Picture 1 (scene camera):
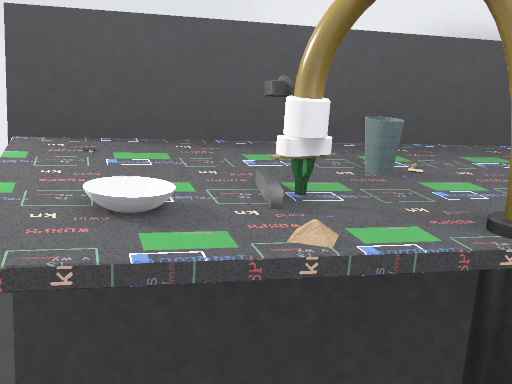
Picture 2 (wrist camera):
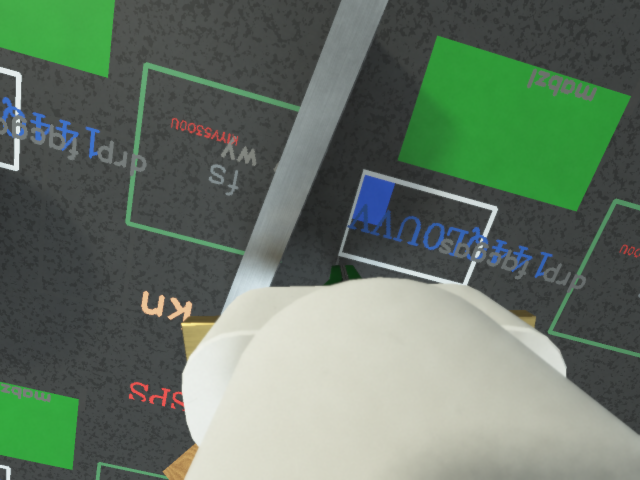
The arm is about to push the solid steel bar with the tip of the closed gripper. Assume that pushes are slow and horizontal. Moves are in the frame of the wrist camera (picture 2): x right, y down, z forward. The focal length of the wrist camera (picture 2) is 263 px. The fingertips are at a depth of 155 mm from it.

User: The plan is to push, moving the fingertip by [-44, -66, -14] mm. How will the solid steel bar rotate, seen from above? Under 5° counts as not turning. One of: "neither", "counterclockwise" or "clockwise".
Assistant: clockwise
